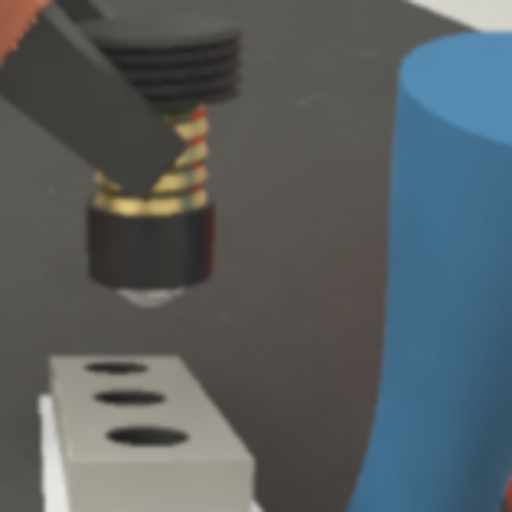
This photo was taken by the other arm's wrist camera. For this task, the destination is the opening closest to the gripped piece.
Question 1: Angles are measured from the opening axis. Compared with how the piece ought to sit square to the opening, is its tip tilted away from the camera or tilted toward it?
Away from the camera
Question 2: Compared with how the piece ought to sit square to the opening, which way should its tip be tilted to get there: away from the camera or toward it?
Toward it
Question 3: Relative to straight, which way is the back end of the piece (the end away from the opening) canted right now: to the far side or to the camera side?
Camera side
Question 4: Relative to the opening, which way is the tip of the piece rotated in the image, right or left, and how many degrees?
Right, 2 degrees
